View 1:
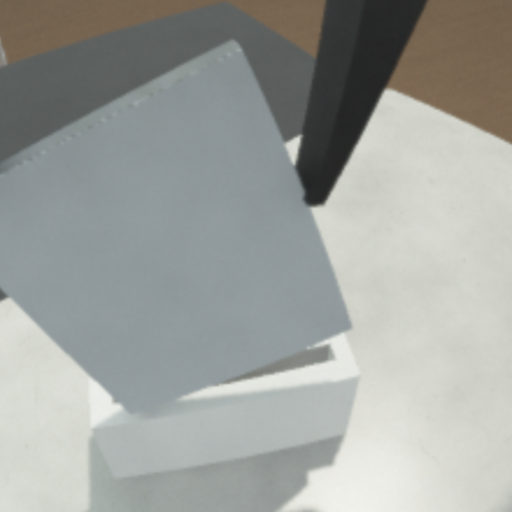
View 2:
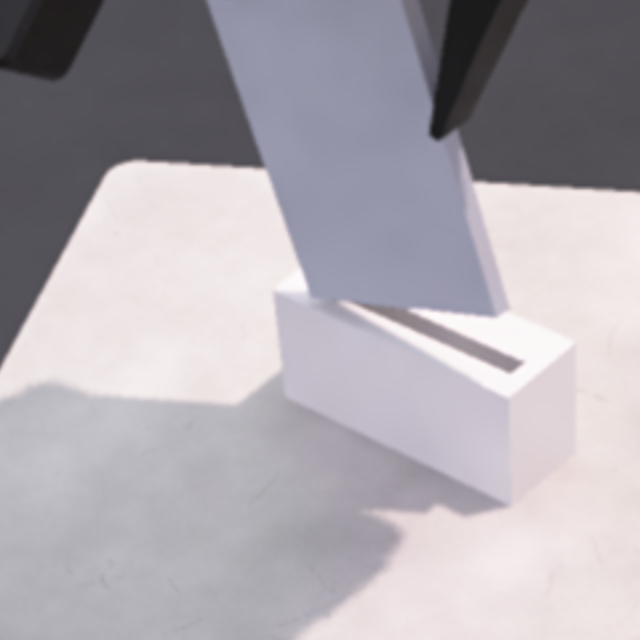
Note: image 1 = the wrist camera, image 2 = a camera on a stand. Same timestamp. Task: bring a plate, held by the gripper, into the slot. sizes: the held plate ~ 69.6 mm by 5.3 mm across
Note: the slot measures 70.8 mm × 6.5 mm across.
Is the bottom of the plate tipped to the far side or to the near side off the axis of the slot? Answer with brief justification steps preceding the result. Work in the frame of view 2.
If it were straight, the plate would be seen about 54° from end-on
It's seen about 66° from end-on
Its back end leans 66 - 54 = 12° to the far side, so its bottom points to the near side
=> near side

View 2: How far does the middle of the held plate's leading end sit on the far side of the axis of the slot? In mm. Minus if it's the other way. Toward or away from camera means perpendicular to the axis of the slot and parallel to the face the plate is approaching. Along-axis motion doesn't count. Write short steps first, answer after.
View 2: bottom at (406, 303), slot at (415, 321)
View 1: bottom at (237, 368), slot at (224, 375)
Let g be the gap along the axis, d the offset away from view 2's camera, and s the offset to the right in view 2
s ≈ -1.9 mm
In view 2 it looks 5.0 mm out along the axis: 0.81 g + 0.59 d = 5.0
In view 1 it looks 4.0 mm across the axis (right is positive): -0.74 d + 0.67 s = 4.0
Solving: g = 11.4 mm, d = -7.1 mm
=> -7.1

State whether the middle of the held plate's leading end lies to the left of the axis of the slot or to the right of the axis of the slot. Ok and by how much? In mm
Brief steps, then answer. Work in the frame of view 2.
Bottom at (406, 303), slot at (415, 321)
Gap along the axis ≈ 11.4 mm
Pushed straight in, it lands at (409, 338)
Its miss has a component of 7.2 px left
Scale that way ≈ 3.72 px/mm
Offset = 7.2 / 3.72 = 1.9 mm
=> left, 1.9 mm

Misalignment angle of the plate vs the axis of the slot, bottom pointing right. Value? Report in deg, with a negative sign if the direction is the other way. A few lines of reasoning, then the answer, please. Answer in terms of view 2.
Bottom at (406, 303)
50 mm back along its center line: (350, 129)
If it were straight, that would be at (395, 138)
The difference has a component of 44.2 px left
At about 3.97 px/mm, that's 44.2 / 3.97 = 11.1 mm
Its back end leans asin(11.1 / 50) = 13° that way, so its bottom points right
=> 13
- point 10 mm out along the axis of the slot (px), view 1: (222, 356)
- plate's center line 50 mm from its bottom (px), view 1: (164, 261)
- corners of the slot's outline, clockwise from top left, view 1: (112, 386), (330, 343), (336, 358), (112, 403)
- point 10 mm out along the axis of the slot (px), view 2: (413, 291)
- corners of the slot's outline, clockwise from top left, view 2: (310, 284), (325, 272), (526, 361), (510, 374)
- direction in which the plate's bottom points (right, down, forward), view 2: [0.33, 0.77, 0.55]
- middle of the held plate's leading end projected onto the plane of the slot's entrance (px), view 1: (239, 390)

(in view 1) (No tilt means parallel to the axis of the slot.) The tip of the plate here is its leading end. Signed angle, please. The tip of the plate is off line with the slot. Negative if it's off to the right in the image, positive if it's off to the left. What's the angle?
-17°
